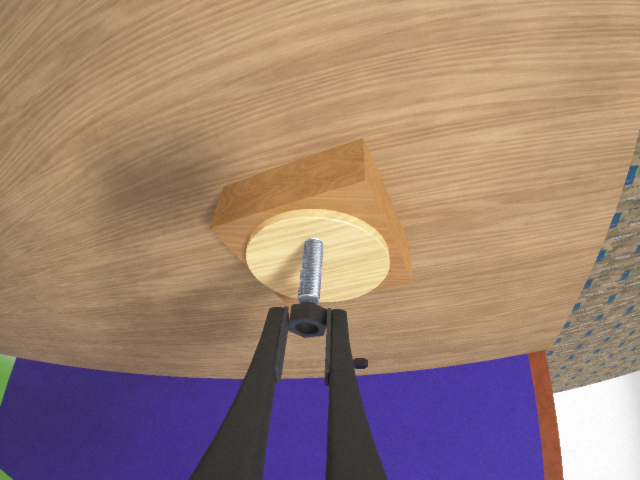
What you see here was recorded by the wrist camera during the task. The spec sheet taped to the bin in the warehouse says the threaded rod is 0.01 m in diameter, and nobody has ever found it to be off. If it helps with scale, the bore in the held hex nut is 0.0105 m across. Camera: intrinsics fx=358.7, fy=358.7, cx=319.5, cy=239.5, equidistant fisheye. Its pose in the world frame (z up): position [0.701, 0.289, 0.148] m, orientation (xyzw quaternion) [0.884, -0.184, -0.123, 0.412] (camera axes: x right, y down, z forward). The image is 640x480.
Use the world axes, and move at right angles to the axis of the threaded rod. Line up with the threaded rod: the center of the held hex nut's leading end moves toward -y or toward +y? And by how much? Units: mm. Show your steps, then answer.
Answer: Move to the right ≈ -0.6 mm, along [0.87, -0.49, 0.00]
Move further from the camera ≈ -4.9 mm, along [-0.49, -0.87, 0.00]
y: -0.6 × -0.49 + -4.9 × -0.87 = 4.6 mm
Final answer: 4.6 mm +y

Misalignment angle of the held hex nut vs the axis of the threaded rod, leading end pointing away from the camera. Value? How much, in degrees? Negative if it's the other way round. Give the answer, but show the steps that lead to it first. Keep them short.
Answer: If it were straight, the held hex nut would be seen about 63° from end-on
It's seen about 59° from end-on
Its tail end leans 63 - 59 = 4° nearer to the camera, so its leading end points further from the camera
Final answer: 4

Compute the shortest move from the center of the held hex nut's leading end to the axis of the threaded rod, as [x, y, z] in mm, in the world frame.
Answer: [1.9, 4.6, 0.0]

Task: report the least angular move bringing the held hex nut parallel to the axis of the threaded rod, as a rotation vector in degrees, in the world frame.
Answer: [4, 0, 0]

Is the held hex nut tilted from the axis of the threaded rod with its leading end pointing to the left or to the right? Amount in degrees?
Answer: 1° right

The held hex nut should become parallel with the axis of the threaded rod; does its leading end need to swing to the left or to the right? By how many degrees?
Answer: 1° left

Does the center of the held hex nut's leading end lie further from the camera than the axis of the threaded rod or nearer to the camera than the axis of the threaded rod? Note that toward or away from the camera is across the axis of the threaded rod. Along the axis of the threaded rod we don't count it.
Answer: further

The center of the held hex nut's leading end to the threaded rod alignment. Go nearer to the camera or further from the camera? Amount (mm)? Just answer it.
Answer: 4.9 mm nearer

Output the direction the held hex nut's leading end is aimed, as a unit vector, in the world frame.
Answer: [-0.01, -0.06, -1.00]

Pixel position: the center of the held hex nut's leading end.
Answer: (308, 312)

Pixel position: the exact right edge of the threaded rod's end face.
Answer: (319, 301)

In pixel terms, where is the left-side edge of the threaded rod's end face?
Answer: (297, 299)

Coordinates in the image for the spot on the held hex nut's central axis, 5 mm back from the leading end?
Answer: (307, 321)

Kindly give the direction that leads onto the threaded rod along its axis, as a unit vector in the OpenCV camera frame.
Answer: [0.06, -0.77, 0.63]

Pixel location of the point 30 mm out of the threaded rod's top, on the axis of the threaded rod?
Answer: (302, 364)

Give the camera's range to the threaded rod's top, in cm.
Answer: 15.8 cm

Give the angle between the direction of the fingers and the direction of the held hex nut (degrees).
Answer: 15

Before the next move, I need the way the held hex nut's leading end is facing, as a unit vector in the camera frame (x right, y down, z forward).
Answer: [0.08, -0.73, 0.67]

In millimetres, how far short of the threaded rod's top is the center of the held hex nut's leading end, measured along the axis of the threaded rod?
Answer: 3.1 mm

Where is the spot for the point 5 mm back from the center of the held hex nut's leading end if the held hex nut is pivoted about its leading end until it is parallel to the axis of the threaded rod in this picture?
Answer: (307, 322)

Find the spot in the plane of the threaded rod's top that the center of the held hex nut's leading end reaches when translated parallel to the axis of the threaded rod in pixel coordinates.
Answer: (309, 305)

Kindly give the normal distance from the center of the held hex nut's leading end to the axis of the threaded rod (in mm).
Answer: 5.0

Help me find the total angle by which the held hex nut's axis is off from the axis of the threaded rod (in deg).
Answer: 4
